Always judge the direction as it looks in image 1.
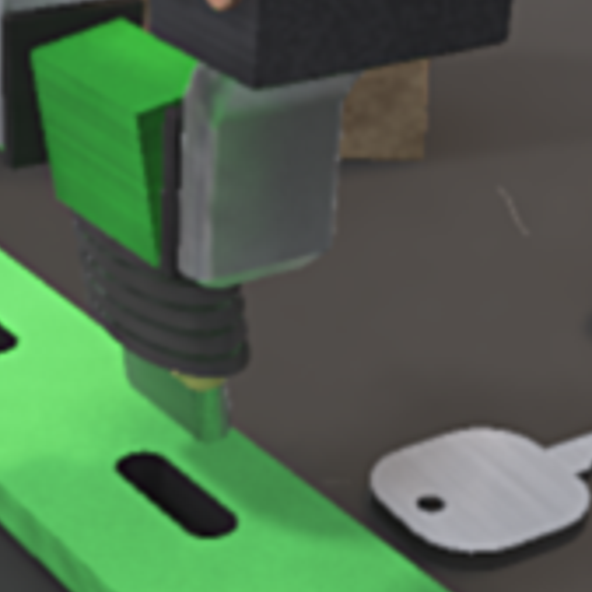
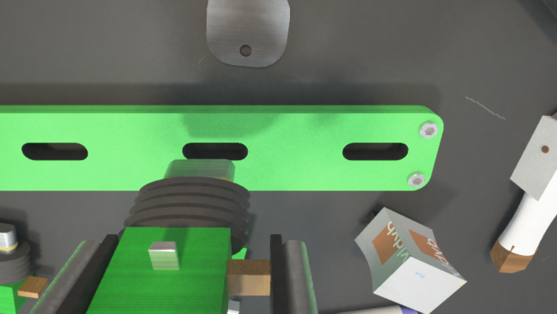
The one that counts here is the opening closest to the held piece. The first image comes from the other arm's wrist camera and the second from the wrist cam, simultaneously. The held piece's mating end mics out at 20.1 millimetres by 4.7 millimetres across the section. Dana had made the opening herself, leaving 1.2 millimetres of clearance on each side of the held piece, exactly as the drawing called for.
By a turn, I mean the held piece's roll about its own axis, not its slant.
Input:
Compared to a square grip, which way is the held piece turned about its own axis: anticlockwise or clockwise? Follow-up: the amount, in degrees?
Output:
0 degrees
